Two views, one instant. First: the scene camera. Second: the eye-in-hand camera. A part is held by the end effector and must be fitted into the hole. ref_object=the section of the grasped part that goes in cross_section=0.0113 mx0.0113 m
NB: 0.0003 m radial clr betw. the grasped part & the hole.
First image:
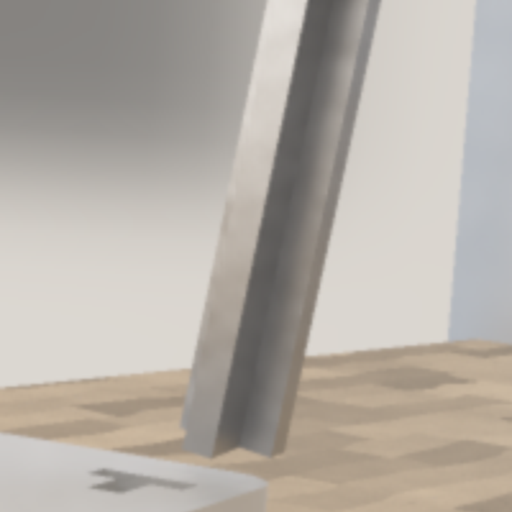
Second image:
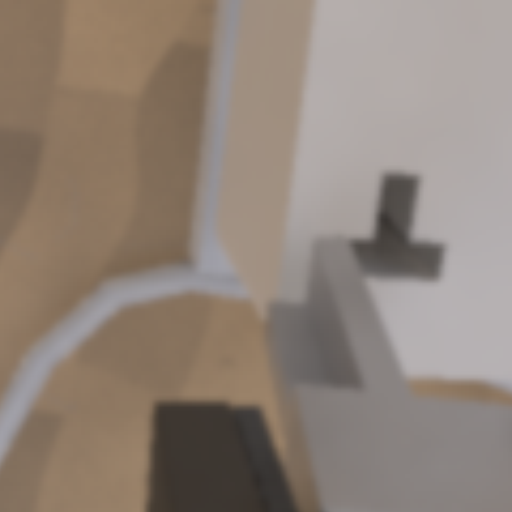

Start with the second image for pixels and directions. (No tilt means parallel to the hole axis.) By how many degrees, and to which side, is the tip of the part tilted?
9° to the right

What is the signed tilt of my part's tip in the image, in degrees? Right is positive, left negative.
9°

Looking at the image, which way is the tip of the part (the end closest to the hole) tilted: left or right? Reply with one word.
right

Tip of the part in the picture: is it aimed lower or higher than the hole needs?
lower

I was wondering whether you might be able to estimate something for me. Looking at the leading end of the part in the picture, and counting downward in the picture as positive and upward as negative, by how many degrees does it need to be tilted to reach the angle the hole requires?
-4°

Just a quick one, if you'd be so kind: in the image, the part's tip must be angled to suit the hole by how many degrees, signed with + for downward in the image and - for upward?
-4°

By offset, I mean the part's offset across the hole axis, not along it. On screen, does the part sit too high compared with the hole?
No

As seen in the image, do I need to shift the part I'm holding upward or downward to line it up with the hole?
upward

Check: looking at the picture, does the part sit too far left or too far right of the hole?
Too far left

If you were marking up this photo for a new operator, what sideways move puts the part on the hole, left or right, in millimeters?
Right, 8.2 mm

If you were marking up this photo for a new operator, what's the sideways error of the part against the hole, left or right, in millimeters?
Left, 8.2 mm
